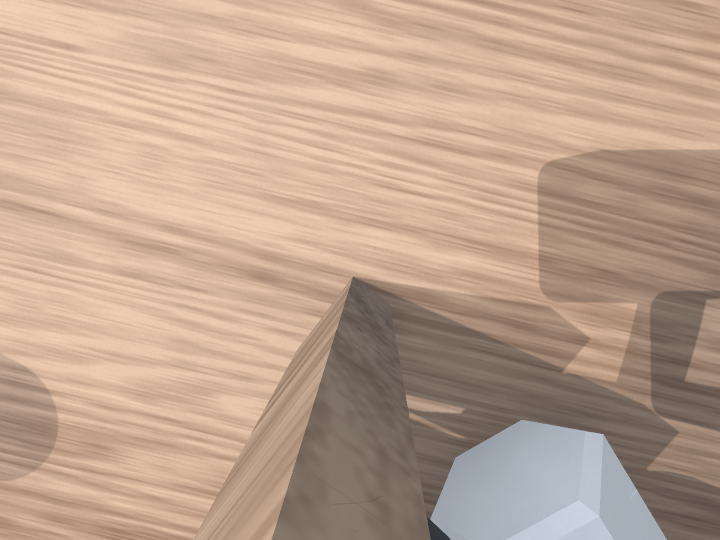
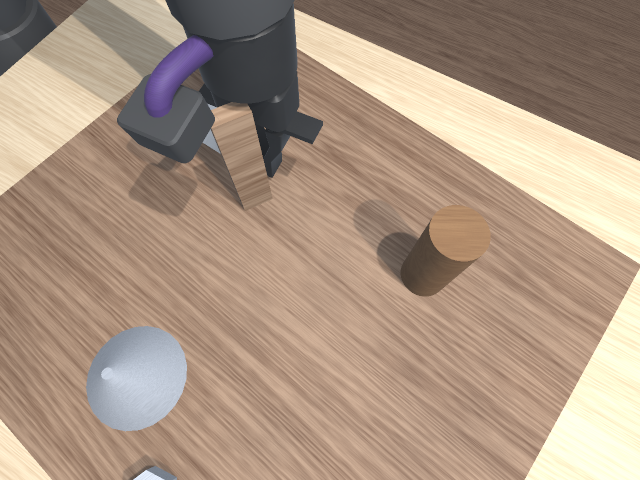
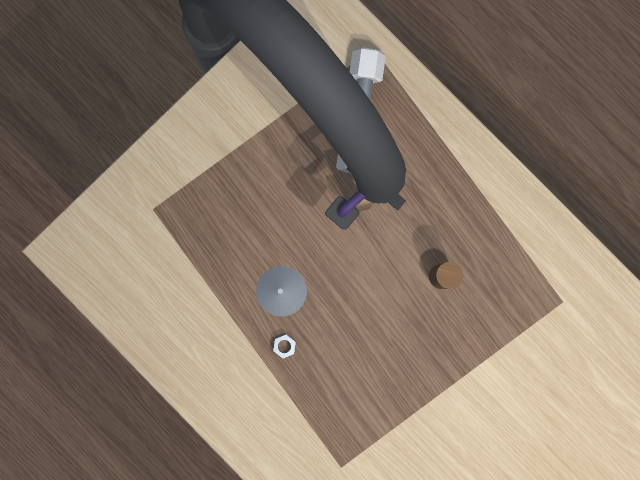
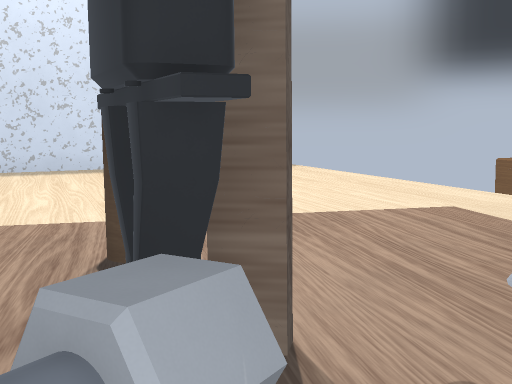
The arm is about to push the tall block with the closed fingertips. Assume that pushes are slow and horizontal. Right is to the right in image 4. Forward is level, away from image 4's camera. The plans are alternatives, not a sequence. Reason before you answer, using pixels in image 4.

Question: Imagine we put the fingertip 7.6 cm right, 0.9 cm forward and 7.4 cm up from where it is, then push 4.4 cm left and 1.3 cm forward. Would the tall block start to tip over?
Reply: Center of mass: [249, 177]
Path: [385, 112] to [255, 114]
The push is 8.4 cm up, and the edge of the base is 1.5 cm past the center of mass.
Tipping takes table friction over about 0.2, and most tables have more.
Answer: Yes.

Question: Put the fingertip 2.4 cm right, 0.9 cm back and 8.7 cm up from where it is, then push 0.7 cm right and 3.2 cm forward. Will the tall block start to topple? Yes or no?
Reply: Center of mass: [249, 177]
Path: [231, 71] to [254, 79]
The push is 9.6 cm up, and the edge of the base is 0.7 cm past the center of mass.
Tipping takes table friction over about 0.1, and most tables have more.
Answer: Yes
